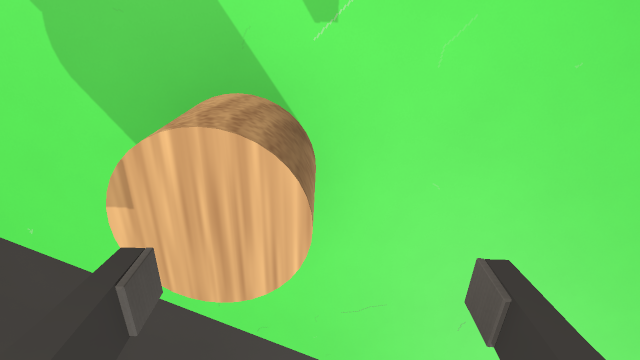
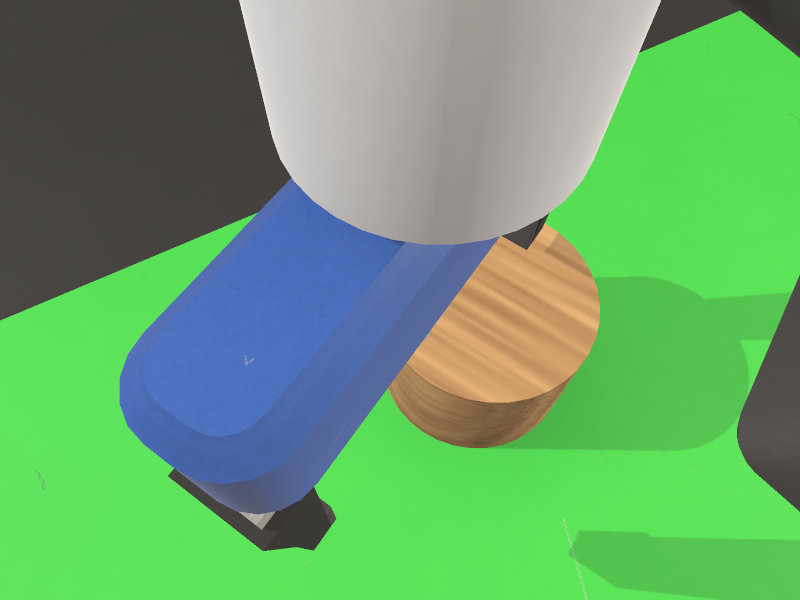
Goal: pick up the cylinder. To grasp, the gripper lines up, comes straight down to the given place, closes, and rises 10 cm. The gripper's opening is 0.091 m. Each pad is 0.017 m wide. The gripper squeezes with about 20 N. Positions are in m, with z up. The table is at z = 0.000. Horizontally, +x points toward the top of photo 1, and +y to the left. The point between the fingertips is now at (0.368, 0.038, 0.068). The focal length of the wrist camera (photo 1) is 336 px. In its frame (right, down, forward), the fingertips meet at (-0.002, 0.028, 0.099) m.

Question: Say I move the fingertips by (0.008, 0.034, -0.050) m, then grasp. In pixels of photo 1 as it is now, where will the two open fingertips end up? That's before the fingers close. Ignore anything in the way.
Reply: (128, 176) and (345, 183)

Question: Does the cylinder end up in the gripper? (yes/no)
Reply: yes
